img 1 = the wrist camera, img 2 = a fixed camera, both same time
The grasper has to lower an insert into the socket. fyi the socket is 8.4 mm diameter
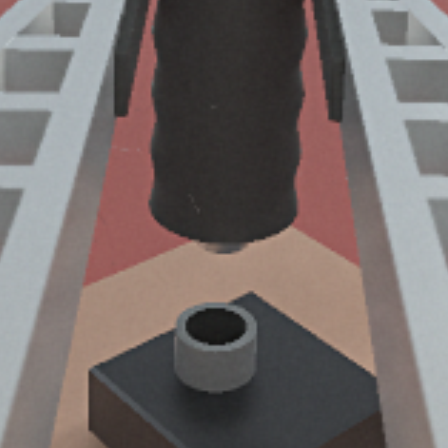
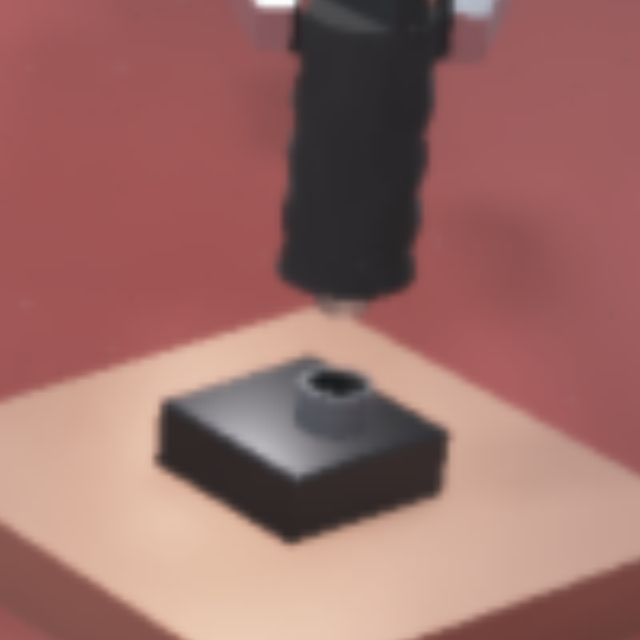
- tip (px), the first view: (222, 238)
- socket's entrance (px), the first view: (216, 326)
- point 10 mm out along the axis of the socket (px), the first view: (217, 261)
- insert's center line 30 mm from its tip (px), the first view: (229, 30)
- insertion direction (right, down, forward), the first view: [-0.03, 0.96, 0.29]
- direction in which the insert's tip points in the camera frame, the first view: [-0.04, 0.95, 0.30]
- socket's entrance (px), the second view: (336, 383)
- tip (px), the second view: (342, 306)
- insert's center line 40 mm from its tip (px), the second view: (370, 26)
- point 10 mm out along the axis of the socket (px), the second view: (344, 317)
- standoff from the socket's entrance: 12.4 mm
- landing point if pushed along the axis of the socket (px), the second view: (332, 388)
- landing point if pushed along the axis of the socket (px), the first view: (220, 318)

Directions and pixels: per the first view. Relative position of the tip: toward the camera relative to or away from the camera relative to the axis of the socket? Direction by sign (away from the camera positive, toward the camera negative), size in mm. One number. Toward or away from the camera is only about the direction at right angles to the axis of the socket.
1.8

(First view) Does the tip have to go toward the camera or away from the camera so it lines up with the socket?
toward

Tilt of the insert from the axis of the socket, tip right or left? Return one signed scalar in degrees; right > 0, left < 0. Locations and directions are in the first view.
0
